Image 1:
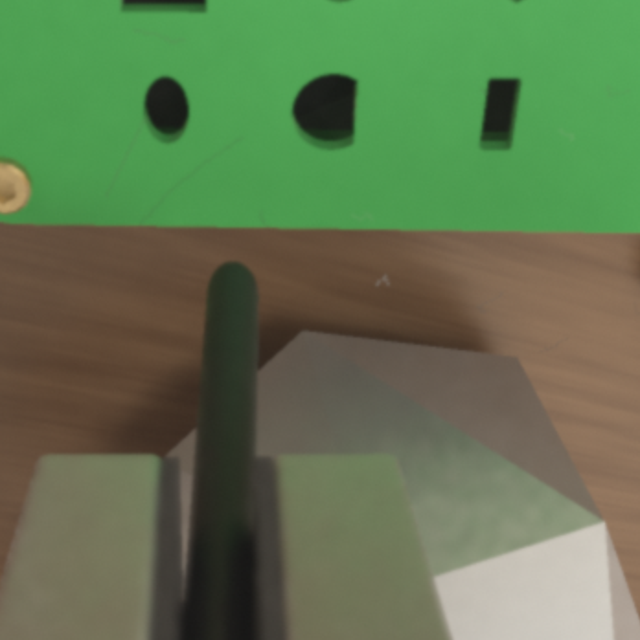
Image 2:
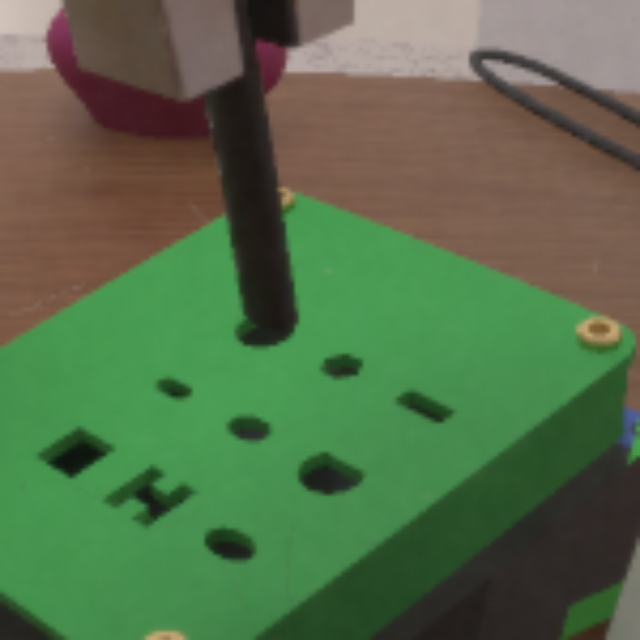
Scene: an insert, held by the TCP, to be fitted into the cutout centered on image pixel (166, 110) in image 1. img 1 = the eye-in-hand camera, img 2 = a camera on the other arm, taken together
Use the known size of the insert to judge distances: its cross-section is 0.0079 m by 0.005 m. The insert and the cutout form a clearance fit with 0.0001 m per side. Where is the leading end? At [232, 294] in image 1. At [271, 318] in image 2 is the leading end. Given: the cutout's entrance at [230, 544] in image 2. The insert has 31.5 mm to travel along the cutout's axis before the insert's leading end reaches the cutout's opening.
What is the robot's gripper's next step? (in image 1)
Shift the insert 8.7 mm to the left and 3.6 mm nearer to the camera. Then guide it straight in.
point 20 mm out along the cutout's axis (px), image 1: [153, 193]
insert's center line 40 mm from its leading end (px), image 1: [219, 595]
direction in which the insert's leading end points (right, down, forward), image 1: [0.03, -0.62, 0.79]
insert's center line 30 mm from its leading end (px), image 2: [232, 85]
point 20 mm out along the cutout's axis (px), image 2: [207, 418]
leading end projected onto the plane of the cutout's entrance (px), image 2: [300, 525]
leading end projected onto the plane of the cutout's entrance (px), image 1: [239, 148]
